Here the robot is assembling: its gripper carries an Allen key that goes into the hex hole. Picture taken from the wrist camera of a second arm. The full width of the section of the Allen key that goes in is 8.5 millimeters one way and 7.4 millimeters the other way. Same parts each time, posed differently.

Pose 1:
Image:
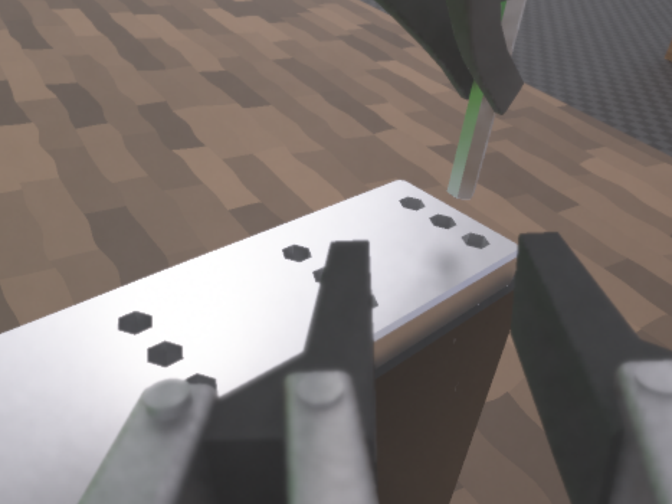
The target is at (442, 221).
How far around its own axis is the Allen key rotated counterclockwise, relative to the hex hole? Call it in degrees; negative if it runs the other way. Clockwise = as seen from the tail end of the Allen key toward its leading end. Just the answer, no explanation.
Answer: 23
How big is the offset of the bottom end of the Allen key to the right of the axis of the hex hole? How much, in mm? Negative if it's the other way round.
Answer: 3.2
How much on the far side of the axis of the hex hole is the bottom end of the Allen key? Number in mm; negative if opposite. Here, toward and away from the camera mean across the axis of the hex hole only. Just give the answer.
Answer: -1.9
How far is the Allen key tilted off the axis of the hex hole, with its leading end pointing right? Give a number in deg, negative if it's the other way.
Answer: 0

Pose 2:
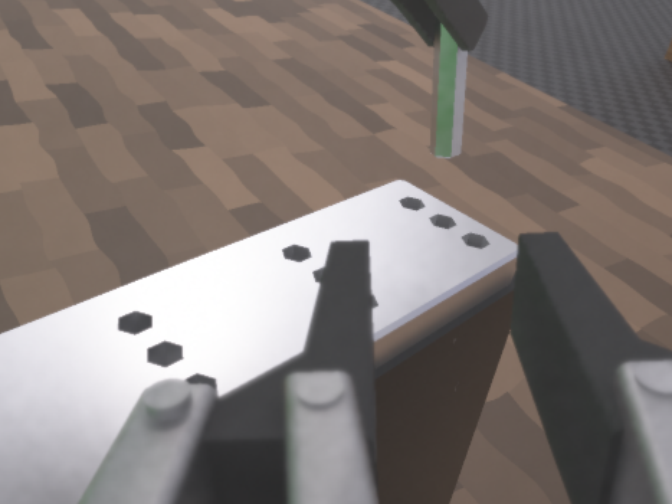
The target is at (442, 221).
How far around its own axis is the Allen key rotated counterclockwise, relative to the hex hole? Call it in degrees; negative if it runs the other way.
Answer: 0
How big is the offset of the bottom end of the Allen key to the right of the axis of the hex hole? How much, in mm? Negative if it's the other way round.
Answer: -3.6
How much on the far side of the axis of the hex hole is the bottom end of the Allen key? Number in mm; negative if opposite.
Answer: -10.8
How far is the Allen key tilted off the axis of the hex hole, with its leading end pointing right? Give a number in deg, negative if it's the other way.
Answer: 9
